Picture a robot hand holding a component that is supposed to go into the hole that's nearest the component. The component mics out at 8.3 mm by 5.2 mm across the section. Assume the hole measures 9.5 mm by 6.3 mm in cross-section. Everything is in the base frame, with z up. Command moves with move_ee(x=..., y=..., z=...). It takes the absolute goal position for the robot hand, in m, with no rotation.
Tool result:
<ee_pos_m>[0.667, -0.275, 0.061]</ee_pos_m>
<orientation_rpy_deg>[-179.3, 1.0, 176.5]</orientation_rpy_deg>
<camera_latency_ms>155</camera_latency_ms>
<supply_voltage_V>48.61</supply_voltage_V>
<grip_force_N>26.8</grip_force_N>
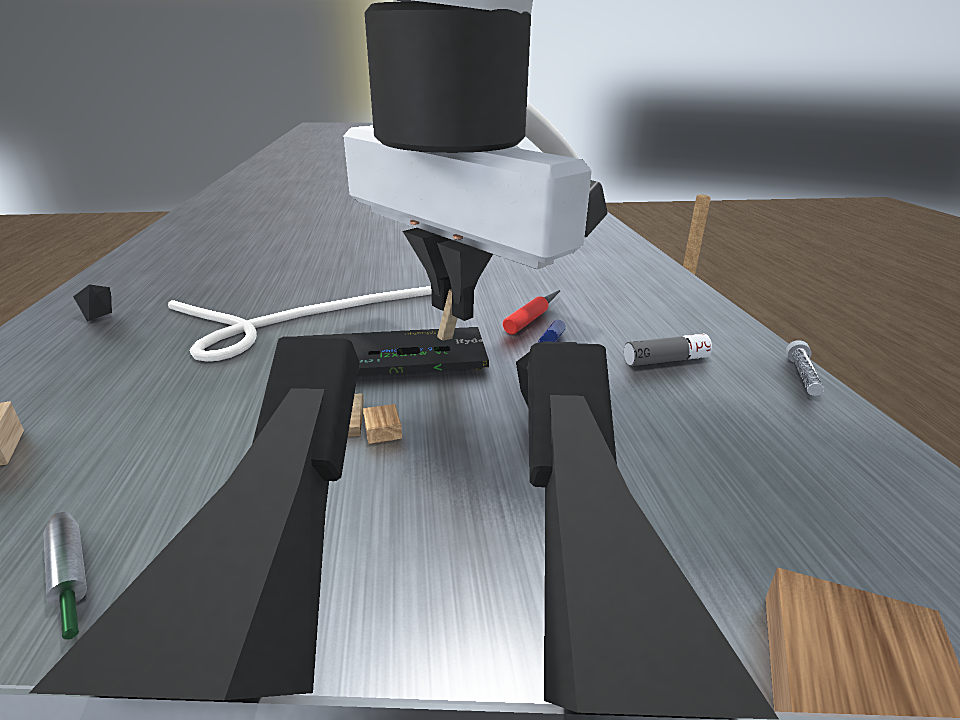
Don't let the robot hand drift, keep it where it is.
move_ee(x=0.667, y=-0.275, z=0.061)
